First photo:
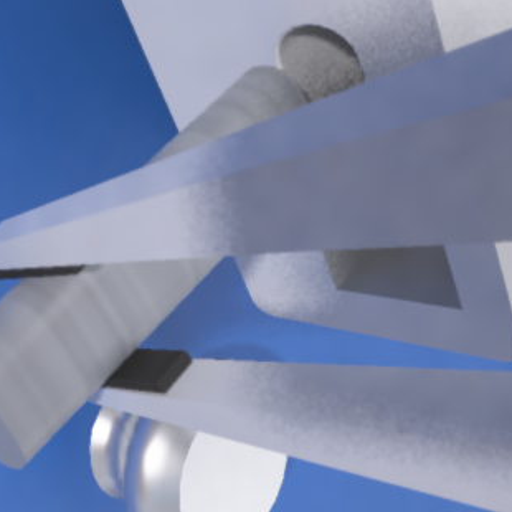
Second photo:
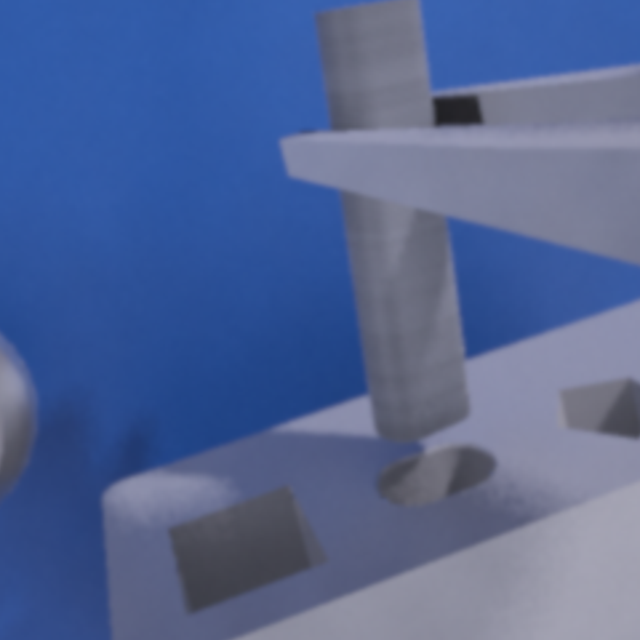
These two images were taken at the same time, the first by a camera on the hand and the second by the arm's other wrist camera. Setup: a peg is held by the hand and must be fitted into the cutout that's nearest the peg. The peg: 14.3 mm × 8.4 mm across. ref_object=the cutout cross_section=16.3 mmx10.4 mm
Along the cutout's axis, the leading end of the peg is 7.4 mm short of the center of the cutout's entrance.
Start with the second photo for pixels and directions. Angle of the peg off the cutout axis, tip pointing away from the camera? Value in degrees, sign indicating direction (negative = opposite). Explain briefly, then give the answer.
If it were straight, the peg would be seen about 61° from end-on
It's seen about 60° from end-on
Its tail end leans 61 - 60 = 1° closer to the camera, so its tip points farther from the camera
So: 1
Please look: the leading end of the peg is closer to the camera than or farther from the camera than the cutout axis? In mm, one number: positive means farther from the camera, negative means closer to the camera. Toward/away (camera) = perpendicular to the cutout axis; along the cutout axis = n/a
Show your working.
The second photo: tip at [422, 417], cutout at [434, 472]
The first photo: tip at [280, 115], cutout at [323, 83]
Let g be the gap along the axis, d the offset away from the second photo's camera, and s the offset to the right in the second photo
s ≈ 0.1 mm
In the second photo it looks 7.0 mm out along the axis: 0.85 g + 0.53 d = 7.0
In the first photo it looks -1.2 mm across the axis (right is positive): -0.86 d - 0.51 s = -1.2
Solving: g = 7.4 mm, d = 1.3 mm
So: 1.3
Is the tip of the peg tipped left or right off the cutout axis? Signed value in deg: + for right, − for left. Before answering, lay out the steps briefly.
Tip at [422, 417]
50 mm back along its center line: [373, 58]
If it were straight, that would be at [336, 65]
The difference has a component of 37.7 px right
At about 7.86 px/mm, that's 37.7 / 7.86 = 4.8 mm
Its tail end leans asin(4.8 / 50) = 6° that way, so its tip points left
So: -6
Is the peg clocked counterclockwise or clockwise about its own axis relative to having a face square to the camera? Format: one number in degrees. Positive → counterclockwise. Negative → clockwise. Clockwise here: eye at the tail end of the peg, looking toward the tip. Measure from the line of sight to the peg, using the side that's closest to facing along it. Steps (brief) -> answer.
Across its tip, its midline runs from [380, 436] to [462, 400]
Square to the camera, that would run from [370, 420] to [475, 414]
So it's rolled about 35° counterclockwise
So: 35
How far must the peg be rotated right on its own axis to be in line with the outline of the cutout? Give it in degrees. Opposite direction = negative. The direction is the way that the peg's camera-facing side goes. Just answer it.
-13
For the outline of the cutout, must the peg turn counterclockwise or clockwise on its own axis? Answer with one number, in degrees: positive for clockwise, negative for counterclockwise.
13
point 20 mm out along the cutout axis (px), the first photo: [232, 183]
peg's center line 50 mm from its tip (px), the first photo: [21, 371]
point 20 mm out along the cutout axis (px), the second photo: [401, 336]
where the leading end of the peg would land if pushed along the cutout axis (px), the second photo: [434, 466]
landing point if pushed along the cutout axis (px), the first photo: [313, 80]
